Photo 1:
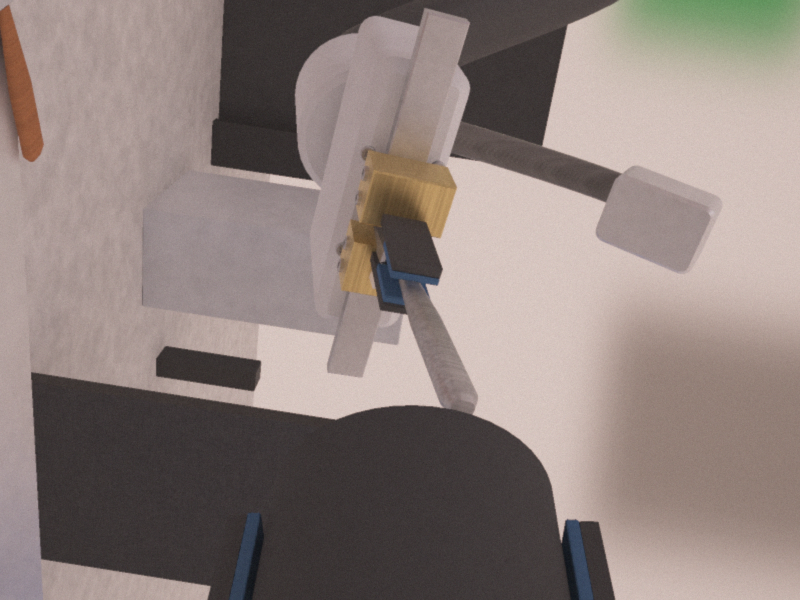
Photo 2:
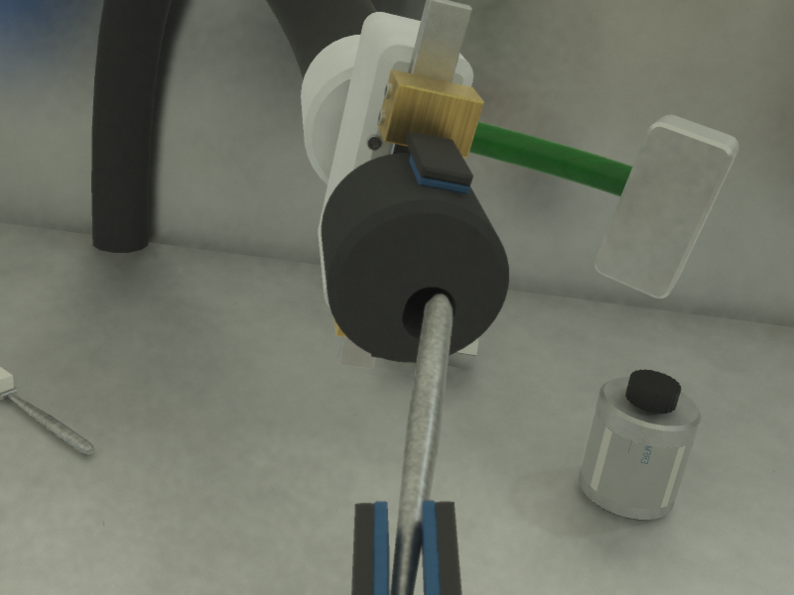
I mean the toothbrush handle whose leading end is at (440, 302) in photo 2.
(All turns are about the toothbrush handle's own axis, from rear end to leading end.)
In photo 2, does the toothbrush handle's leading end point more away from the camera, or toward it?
Away
